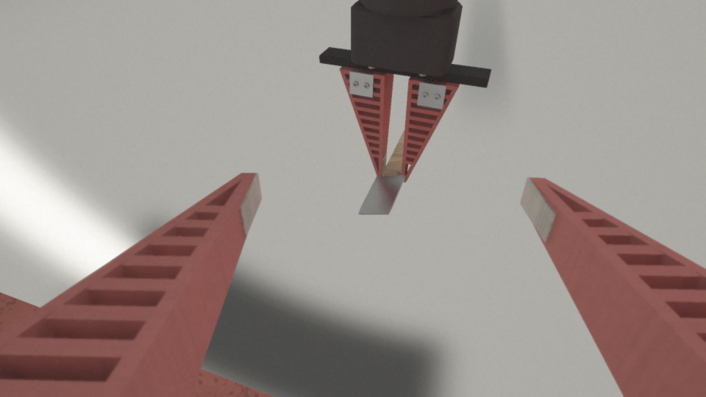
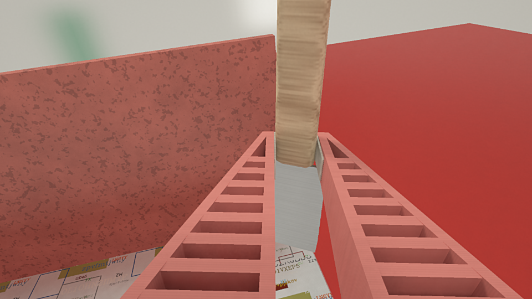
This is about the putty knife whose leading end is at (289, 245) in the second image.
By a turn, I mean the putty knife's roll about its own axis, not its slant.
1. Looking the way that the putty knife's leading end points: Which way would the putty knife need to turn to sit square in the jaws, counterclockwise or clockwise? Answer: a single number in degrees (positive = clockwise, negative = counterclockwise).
-17
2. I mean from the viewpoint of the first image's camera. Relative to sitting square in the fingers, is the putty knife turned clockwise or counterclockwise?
counterclockwise
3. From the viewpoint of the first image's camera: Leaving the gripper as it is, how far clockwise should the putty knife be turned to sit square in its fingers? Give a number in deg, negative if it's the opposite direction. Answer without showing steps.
17
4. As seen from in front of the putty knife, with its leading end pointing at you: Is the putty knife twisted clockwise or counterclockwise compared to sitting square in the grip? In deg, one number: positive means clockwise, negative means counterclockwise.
-17
